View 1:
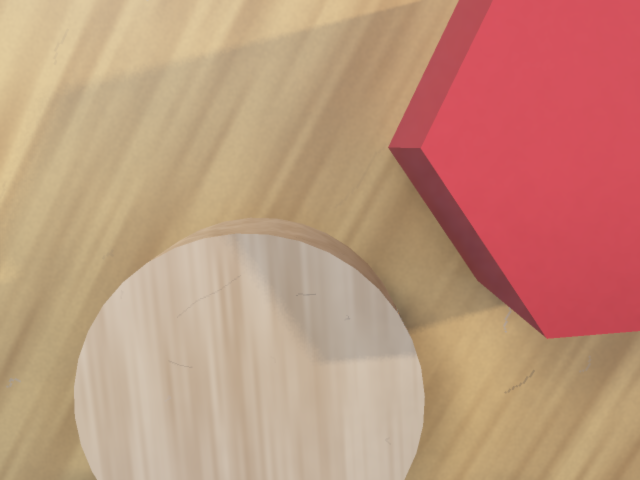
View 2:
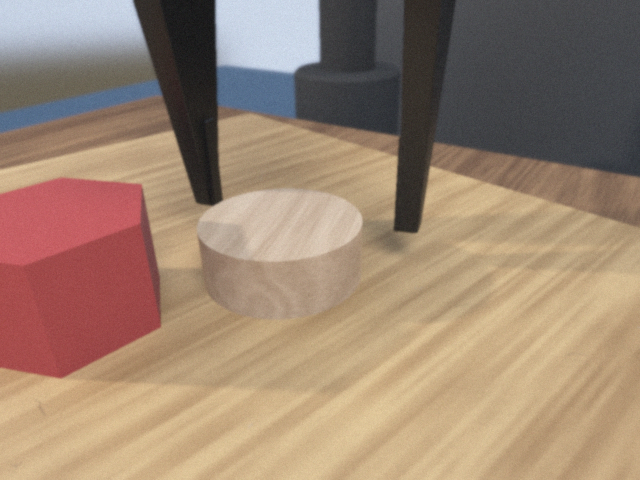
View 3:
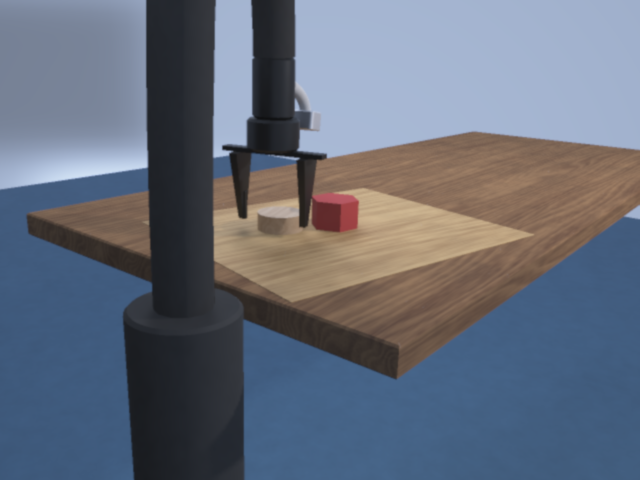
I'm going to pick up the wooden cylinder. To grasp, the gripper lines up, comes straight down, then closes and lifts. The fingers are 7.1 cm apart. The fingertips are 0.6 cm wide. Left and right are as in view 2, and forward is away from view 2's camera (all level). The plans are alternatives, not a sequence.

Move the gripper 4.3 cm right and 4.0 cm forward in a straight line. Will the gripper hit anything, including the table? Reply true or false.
false

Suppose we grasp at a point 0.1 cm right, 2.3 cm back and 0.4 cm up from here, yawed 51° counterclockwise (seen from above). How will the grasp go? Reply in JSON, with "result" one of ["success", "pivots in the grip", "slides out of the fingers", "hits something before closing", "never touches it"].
{"result": "success"}
